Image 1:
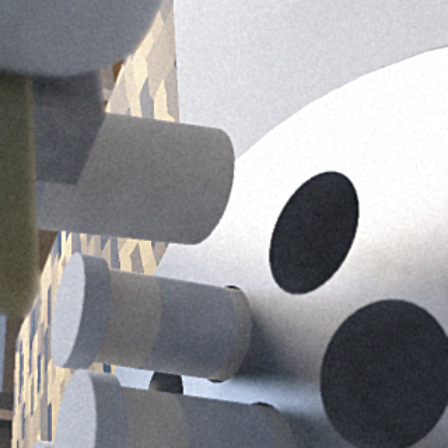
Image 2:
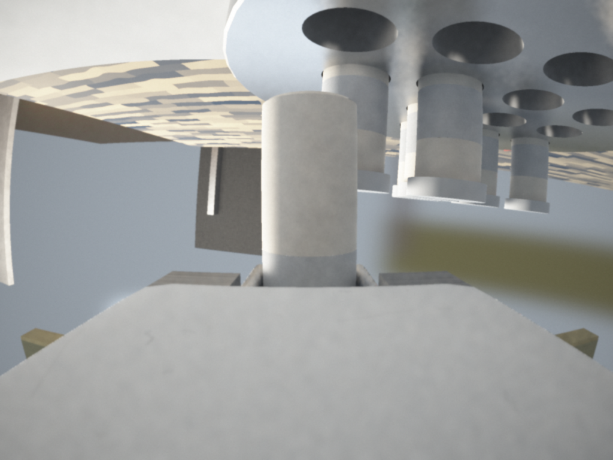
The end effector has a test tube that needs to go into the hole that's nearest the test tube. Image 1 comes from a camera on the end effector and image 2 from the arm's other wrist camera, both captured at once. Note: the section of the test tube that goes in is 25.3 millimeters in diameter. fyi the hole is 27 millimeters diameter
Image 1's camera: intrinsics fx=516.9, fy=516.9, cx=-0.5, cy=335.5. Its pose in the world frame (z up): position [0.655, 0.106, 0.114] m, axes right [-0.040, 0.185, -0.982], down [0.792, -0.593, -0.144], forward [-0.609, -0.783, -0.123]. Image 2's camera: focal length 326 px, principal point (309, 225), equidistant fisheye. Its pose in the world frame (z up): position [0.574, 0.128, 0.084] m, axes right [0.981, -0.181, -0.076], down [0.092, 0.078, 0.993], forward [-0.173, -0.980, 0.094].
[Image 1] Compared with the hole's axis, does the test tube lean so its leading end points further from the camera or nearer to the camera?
further
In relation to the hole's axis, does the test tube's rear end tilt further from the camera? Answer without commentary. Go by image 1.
no
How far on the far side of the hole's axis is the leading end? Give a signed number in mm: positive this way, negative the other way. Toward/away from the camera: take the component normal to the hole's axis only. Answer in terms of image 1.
8.3
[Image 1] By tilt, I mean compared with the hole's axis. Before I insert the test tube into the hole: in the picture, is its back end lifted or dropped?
Dropped
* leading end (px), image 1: (205, 188)
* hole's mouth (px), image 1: (309, 233)
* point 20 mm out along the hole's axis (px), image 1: (223, 218)
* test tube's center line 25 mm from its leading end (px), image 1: (98, 175)
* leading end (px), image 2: (309, 103)
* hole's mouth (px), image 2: (349, 32)
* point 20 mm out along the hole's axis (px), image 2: (346, 97)
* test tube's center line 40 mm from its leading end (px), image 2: (309, 250)
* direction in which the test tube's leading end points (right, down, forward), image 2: [0.00, -0.99, -0.10]
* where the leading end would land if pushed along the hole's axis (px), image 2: (315, 32)
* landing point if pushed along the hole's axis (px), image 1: (294, 206)
